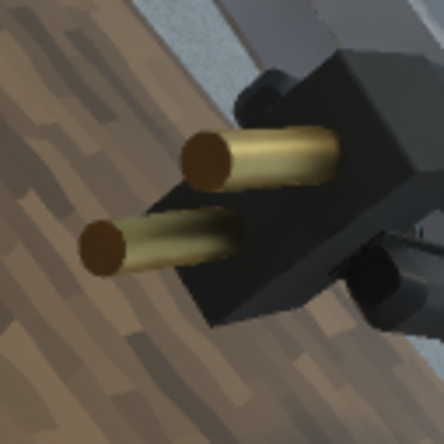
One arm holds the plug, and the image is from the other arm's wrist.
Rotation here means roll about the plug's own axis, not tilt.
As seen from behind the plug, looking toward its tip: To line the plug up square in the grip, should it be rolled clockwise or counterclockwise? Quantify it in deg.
clockwise, 4.5 degrees
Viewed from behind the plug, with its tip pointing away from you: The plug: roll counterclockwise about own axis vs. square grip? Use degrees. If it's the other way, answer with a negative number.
4.5
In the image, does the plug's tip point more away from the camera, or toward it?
toward
